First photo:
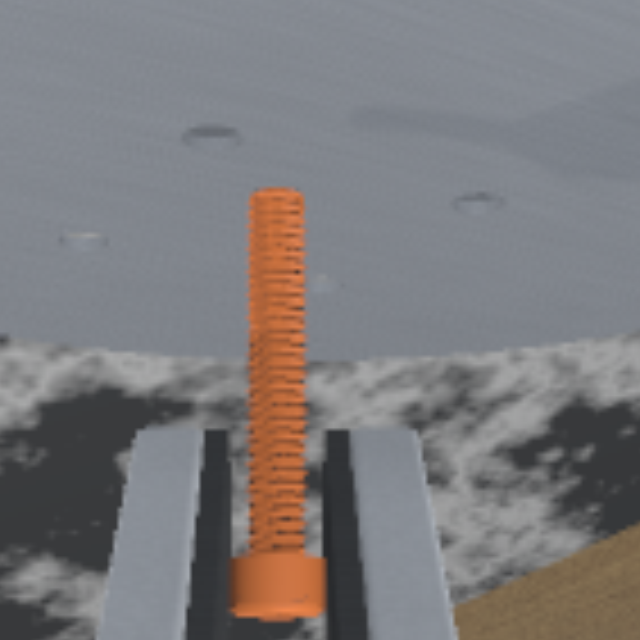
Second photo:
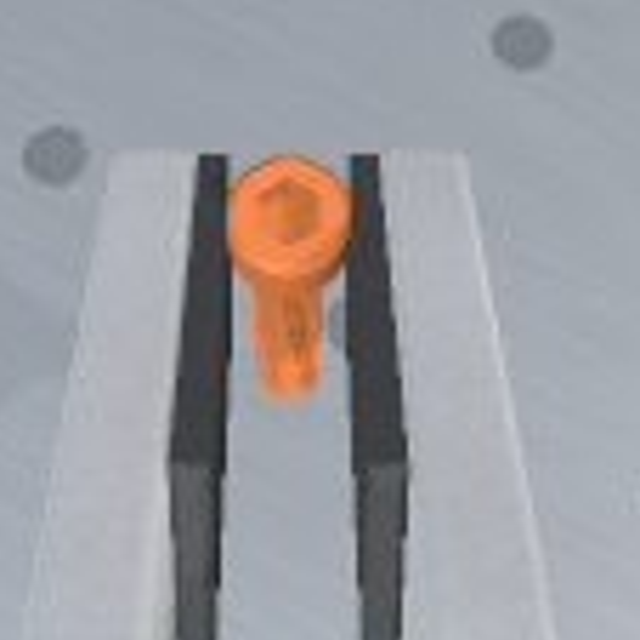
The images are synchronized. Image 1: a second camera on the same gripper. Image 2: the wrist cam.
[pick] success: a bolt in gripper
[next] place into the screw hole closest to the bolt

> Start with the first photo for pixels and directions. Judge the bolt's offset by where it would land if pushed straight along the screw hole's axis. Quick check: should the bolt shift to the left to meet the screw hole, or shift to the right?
It should shift to the left.
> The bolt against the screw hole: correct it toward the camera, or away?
away
